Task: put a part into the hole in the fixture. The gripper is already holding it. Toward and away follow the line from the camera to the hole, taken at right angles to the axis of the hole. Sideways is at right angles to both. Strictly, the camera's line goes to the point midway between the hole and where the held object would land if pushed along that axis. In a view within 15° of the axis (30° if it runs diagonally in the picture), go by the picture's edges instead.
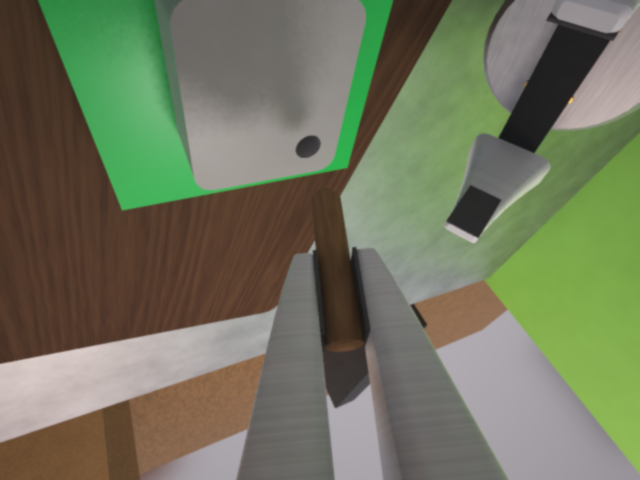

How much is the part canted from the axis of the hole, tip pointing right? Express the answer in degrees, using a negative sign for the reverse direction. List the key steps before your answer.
Tip at (324, 187)
50 mm back along its center line: (339, 303)
If it were straight, that would be at (388, 290)
The difference has a component of 47.8 px left
At about 3.08 px/mm, that's 47.8 / 3.08 = 15.5 mm
Its back end leans asin(15.5 / 50) = 18° that way, so its tip points right
Answer: 18
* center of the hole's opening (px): (308, 147)
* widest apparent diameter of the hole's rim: 28 px
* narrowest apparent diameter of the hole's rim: 20 px
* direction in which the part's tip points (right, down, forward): [-0.09, -0.84, 0.54]
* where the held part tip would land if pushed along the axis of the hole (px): (300, 149)
